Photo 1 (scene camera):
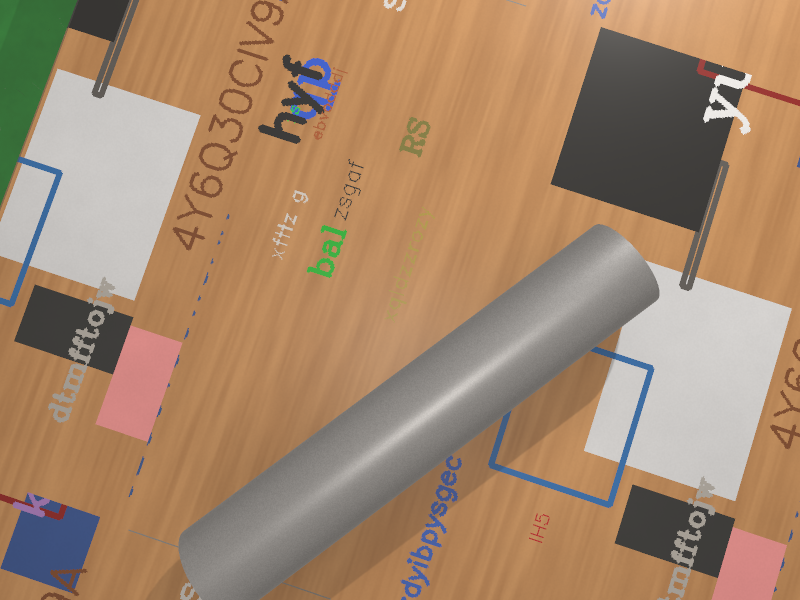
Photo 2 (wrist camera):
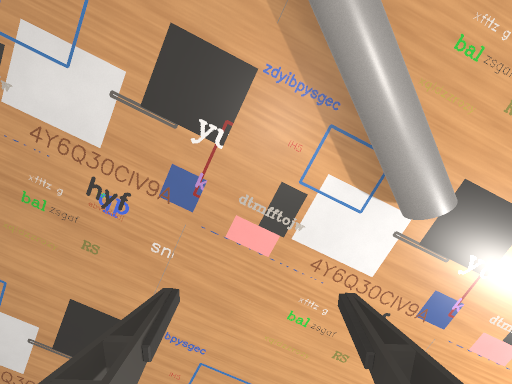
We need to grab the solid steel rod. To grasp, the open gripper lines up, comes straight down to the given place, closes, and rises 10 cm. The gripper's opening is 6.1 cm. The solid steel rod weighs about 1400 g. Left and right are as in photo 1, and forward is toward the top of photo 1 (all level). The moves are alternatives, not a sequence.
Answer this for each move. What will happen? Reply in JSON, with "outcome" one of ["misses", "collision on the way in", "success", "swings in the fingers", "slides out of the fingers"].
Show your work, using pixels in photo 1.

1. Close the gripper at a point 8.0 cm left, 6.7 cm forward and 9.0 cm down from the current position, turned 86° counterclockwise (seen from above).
Open fingertips: [390, 410] and [563, 402]
Their height above the table: 2.1 cm
Way in: a finger hits the solid steel rod at [388, 422].
Answer: {"outcome": "collision on the way in"}

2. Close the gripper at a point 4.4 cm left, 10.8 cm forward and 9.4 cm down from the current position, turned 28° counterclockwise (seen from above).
Open fingertips: [523, 225] and [621, 362]
Their height above the table: 1.7 cm
Way in: clear.
The fingers overlap it by 1.8 cm from their tips.
Width at the pads: 3.4 cm
Once gripped, the pads press on it about 5° from head-on.
Weight: about 1400 g
Center of mass: [420, 415], 7.0 cm horizontally from the middle of where it's gripped
That's more twist than the pads can resist.
Answer: {"outcome": "swings in the fingers"}
